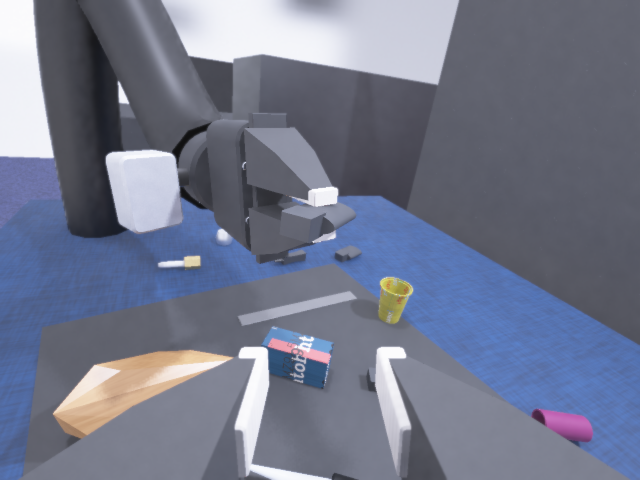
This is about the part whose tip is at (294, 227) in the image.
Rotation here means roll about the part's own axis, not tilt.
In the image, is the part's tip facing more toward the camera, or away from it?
toward
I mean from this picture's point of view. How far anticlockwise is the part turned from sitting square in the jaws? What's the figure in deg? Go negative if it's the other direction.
-5
